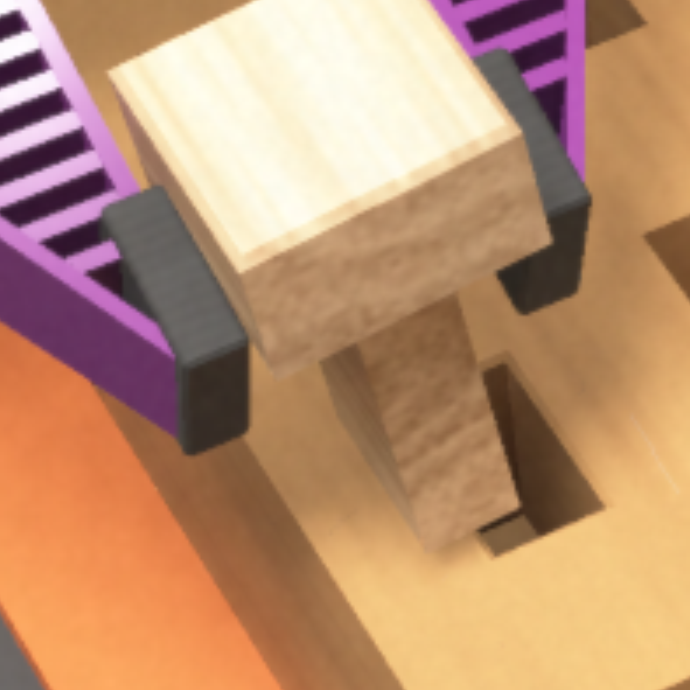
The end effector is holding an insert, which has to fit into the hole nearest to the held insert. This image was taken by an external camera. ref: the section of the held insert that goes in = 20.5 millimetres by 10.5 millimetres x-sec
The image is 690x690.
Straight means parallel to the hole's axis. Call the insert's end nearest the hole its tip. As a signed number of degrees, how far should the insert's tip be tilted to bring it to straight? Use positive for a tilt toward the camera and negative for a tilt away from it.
+2.1°
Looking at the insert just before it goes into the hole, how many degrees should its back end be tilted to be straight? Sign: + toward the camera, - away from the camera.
-2.1°
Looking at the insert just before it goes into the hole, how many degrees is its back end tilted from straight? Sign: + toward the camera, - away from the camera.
+2.1°
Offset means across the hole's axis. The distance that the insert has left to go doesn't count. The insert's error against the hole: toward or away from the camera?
Toward
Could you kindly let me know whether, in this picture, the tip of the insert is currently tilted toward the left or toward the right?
The tip is tilted toward the right.
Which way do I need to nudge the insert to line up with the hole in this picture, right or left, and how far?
Right, 7.2 mm
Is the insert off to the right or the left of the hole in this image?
The left
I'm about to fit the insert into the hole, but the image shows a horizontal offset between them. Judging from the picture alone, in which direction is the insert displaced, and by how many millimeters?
Left, 7.2 mm.
